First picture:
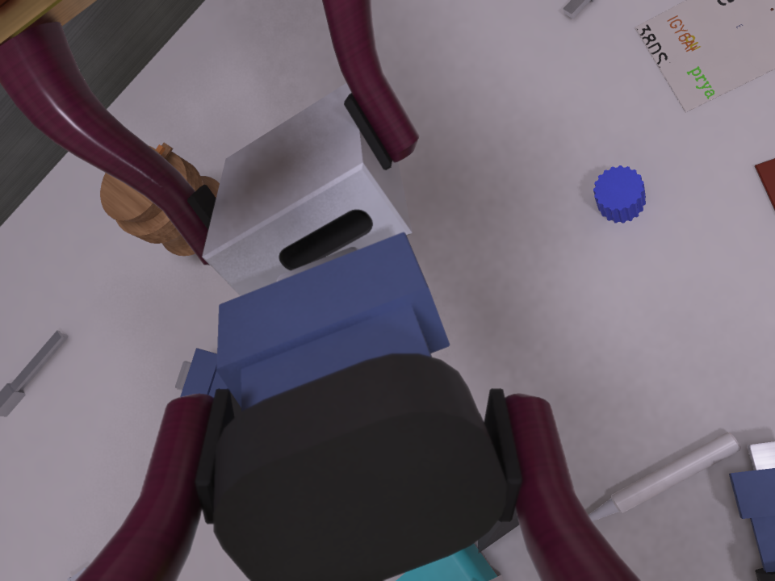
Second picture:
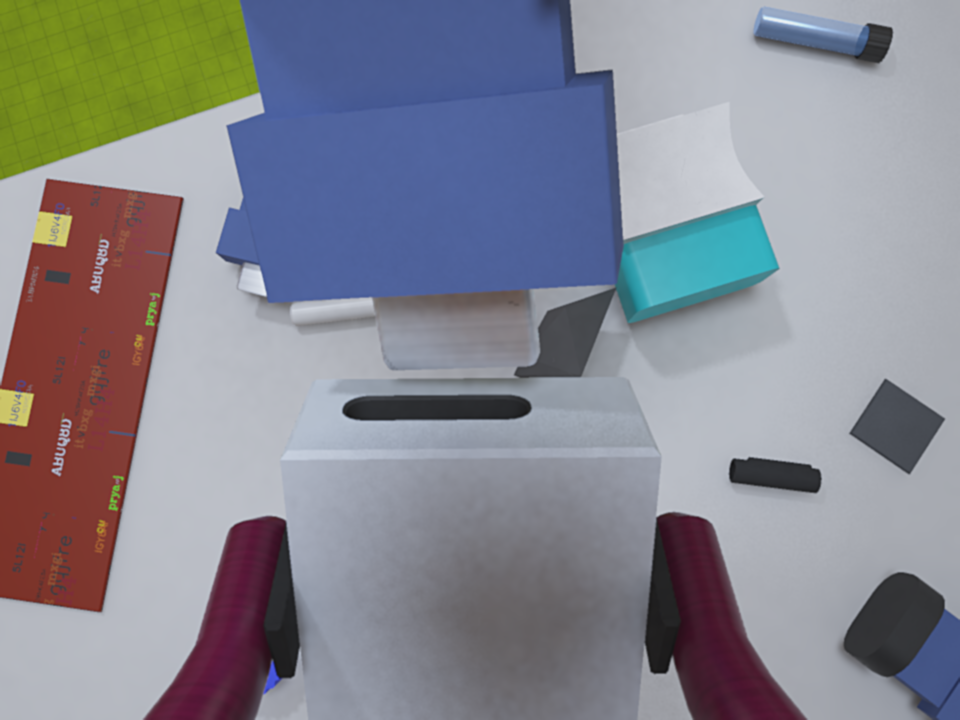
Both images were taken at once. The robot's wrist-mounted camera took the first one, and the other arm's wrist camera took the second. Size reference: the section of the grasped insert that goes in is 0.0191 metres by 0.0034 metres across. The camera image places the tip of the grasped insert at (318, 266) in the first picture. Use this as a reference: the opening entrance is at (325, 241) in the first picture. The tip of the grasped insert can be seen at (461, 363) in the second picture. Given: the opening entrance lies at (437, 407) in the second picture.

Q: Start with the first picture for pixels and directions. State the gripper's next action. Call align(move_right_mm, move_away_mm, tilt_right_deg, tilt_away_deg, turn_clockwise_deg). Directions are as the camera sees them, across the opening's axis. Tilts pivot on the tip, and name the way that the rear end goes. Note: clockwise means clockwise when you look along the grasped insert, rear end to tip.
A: align(1.4, -3.2, -6, 4, -13)

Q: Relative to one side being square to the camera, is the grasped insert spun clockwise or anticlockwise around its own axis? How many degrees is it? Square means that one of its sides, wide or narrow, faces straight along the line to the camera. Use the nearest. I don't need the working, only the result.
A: anticlockwise, 13 deg

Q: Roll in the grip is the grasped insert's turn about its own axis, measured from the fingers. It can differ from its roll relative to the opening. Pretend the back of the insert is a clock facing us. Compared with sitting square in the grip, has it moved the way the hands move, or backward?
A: It has moved backward, 20°.

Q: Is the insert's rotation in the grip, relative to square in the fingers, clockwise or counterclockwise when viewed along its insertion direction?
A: Counterclockwise
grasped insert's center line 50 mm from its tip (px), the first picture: (351, 435)
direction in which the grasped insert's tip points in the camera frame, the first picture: [-0.18, -0.55, 0.82]
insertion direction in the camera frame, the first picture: [-0.08, -0.61, 0.79]
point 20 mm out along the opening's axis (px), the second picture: (433, 244)
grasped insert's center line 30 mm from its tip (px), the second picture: (423, 104)
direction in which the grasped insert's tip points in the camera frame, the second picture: [0.13, 0.91, 0.39]
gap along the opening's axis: 4.9 mm
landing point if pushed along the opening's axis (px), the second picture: (462, 400)
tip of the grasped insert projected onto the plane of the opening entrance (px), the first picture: (318, 253)

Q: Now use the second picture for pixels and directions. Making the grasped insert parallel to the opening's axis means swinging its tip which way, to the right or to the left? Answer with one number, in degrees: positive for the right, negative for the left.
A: -7

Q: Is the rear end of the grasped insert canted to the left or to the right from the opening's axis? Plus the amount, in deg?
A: left, 7 deg

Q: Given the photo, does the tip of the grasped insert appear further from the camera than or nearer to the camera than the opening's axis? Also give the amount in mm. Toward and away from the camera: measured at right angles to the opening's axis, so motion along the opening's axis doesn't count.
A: further, 1.8 mm

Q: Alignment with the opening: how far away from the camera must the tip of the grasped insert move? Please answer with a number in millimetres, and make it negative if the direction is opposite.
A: -1.8
